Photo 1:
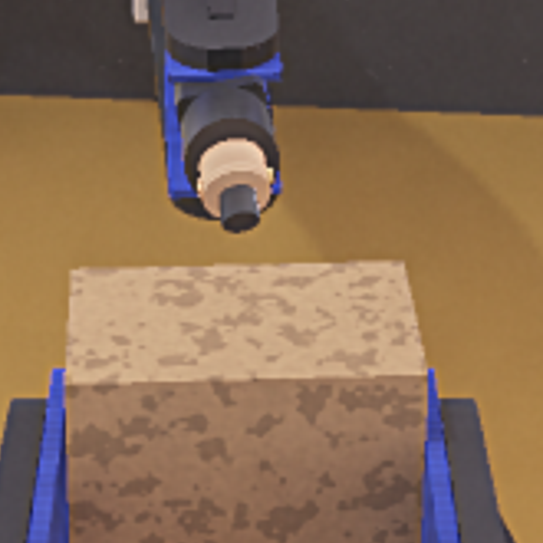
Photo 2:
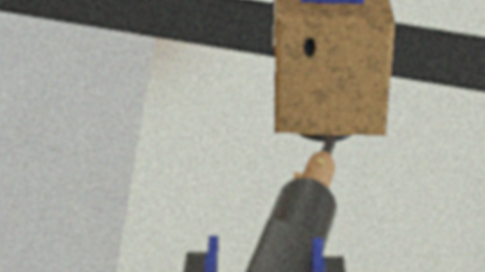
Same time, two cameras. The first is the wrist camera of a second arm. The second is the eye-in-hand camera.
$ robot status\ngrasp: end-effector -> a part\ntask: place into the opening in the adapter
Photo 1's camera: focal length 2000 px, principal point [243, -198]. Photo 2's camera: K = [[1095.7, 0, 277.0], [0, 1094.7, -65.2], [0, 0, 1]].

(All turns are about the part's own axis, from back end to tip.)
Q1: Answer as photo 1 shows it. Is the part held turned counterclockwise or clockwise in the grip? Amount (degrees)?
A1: Counterclockwise, 11.1 degrees
